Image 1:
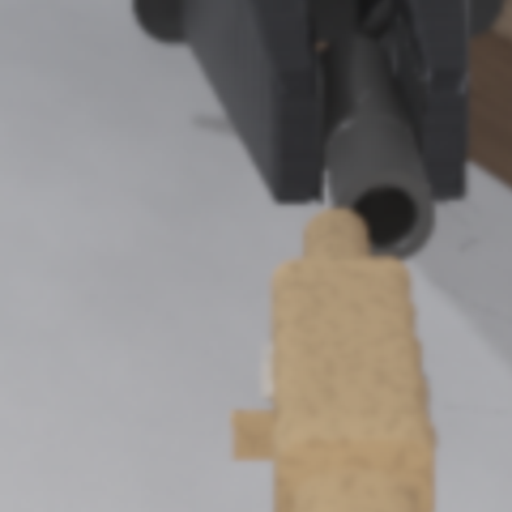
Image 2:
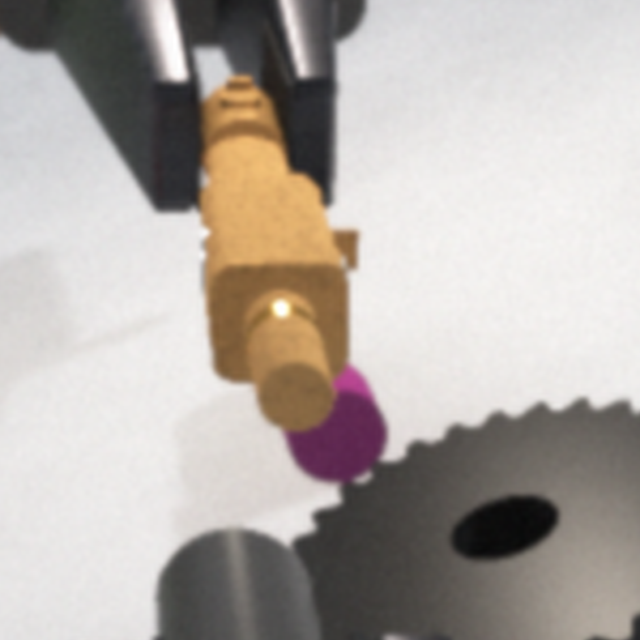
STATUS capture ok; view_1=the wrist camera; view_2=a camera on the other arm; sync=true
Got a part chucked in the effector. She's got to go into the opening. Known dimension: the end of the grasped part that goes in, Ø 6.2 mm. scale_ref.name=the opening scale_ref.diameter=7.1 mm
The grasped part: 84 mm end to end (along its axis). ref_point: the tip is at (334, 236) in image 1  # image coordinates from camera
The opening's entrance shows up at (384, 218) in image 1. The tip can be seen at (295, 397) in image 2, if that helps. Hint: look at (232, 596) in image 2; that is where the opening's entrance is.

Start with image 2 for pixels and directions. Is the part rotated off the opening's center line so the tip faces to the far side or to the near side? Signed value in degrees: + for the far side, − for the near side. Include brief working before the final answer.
Tip at (295, 397)
50 mm back along its center line: (253, 200)
If it were straight, that would be at (241, 177)
The difference has a component of 24.1 px to the far side
At about 8.76 px/mm, that's 24.1 / 8.76 = 2.8 mm
Its tail end leans asin(2.8 / 50) = 3° that way, so its tip points to the near side
Answer: -3
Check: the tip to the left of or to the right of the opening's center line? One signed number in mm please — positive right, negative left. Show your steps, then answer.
Tip at (295, 397), opening at (232, 596)
Gap along the axis ≈ 18.0 mm
Pushed straight in, it lands at (325, 518)
Its miss has a component of 105.5 px right
Scale that way ≈ 14.32 px/mm
Offset = 105.5 / 14.32 = 7.4 mm
Answer: 7.4
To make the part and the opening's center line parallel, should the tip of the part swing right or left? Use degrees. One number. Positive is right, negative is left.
1
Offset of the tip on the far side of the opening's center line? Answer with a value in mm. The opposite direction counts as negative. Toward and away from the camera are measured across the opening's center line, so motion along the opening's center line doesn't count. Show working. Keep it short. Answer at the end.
Image 2: tip at (295, 397), opening at (232, 596)
Image 1: tip at (334, 236), opening at (384, 218)
Let g be the gap along the axis, d the offset away from image 2's camera, and s the offset to the right in image 2
s ≈ 7.4 mm
In image 2 it looks 14.3 mm out along the axis: 0.56 g - 0.83 d + 0.04 s = 14.3
In image 1 it looks 0.7 mm out along the axis: 0.4 g + 0.85 d - 0.34 s = 0.7
Solving: g = 18.0 mm, d = -4.7 mm
Answer: -4.7
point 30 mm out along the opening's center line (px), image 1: (413, 349)
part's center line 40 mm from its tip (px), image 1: (354, 478)
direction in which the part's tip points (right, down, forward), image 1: [0.01, -0.37, 0.93]
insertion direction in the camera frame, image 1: [-0.02, -0.32, 0.95]
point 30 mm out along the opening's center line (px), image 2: (204, 396)
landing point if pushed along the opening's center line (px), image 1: (324, 166)
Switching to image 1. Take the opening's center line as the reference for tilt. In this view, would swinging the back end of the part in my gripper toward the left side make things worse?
Yes
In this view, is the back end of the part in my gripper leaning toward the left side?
Yes
